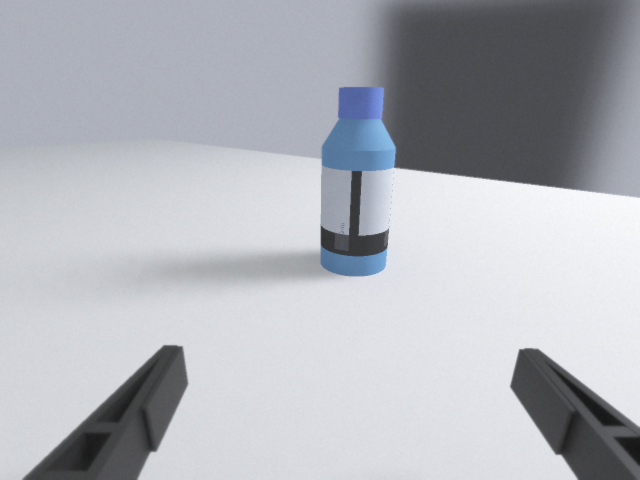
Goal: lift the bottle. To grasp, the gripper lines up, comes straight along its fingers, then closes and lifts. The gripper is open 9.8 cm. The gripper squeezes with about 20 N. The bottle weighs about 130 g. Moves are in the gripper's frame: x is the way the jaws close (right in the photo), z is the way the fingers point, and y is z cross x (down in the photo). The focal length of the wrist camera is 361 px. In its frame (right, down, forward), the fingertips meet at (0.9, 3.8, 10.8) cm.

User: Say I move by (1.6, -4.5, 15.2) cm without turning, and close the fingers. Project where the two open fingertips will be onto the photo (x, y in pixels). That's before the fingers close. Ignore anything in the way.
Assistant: (283, 151) and (434, 153)

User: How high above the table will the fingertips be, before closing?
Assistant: 8.0 cm

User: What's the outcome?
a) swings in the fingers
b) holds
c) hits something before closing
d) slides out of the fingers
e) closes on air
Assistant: b
